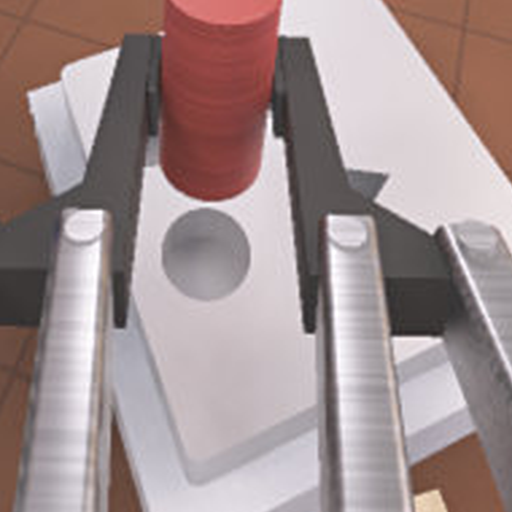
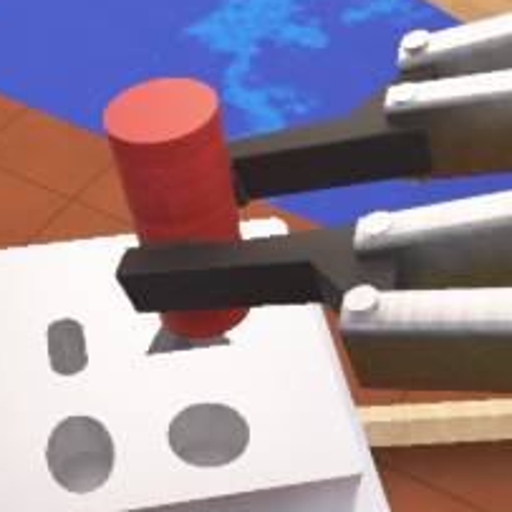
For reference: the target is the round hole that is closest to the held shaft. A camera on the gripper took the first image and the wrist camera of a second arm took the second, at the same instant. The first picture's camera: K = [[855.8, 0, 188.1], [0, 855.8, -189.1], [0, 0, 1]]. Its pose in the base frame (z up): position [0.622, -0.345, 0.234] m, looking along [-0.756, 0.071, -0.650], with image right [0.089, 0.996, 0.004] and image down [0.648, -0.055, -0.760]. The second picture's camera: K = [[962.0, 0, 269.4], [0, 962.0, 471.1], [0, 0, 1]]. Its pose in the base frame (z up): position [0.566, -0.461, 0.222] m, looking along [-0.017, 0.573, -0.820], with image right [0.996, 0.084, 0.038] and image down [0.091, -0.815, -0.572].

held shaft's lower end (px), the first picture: (209, 155)
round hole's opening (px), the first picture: (205, 252)

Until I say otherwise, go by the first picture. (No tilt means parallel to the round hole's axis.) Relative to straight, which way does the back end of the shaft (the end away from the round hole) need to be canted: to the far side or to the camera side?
Camera side

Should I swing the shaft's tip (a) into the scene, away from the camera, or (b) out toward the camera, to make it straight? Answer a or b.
a
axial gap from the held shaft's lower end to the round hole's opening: 39.7 mm
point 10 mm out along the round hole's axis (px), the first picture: (206, 231)
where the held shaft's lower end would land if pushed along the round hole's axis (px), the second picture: (208, 434)
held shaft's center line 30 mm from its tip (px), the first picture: (220, 29)
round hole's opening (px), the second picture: (208, 434)
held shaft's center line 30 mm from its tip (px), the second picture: (173, 165)
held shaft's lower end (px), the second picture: (205, 305)
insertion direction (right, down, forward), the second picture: [-0.04, 0.57, 0.82]
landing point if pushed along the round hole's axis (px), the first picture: (205, 252)
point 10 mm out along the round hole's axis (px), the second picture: (208, 405)
